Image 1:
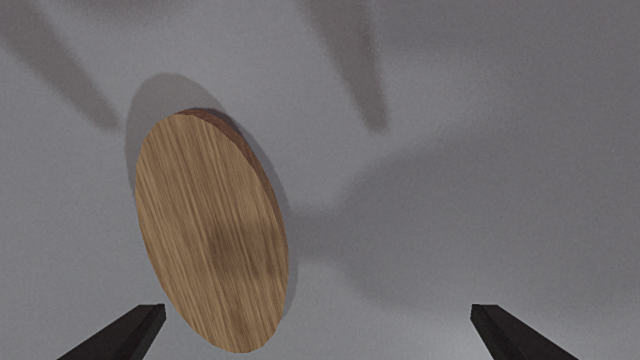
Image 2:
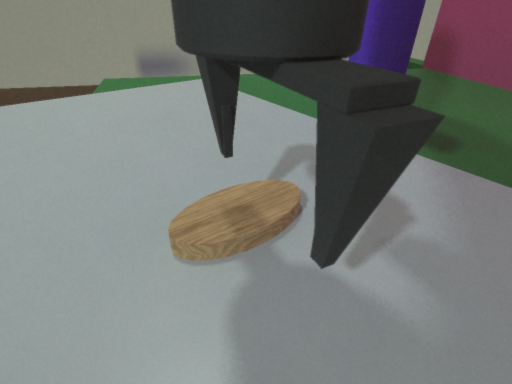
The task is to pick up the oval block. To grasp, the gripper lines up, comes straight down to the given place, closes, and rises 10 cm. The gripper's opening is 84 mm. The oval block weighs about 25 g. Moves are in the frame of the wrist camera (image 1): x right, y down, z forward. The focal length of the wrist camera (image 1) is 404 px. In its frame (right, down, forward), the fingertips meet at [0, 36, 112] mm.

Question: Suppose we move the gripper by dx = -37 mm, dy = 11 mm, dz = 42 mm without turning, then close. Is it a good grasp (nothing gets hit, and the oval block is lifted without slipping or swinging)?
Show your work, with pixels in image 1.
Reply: Open fingertips: [109, 305] and [330, 305]
Their height above the table: 7 mm
Way in: clear.
The fingers overlap it by 5 mm from their tips.
Width at the pads: 38 mm
Once gripped, the pads press on it about 20° from head-on.
Weight: about 25 g
Center of mass: [217, 237], 28 mm horizontally from the middle of where it's gripped
The pads can hold that.
Answer: Yes.

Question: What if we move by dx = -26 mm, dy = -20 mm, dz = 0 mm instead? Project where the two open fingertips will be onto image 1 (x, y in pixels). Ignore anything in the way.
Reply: [70, 238] and [374, 238]
